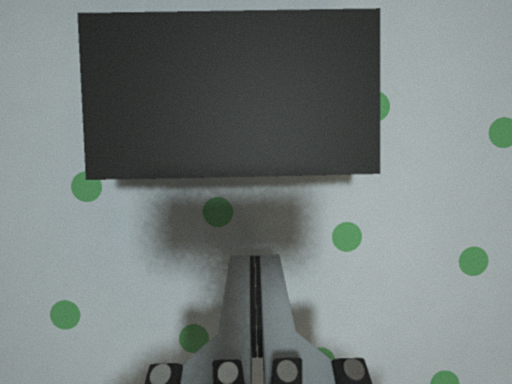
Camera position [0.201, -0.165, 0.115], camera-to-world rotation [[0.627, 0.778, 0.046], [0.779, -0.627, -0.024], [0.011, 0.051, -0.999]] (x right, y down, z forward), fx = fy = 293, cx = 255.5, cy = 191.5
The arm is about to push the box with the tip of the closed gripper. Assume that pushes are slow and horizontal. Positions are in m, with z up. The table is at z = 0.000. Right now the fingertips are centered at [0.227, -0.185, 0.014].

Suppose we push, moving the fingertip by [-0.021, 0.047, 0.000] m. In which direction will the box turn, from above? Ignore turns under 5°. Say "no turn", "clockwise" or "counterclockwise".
counterclockwise
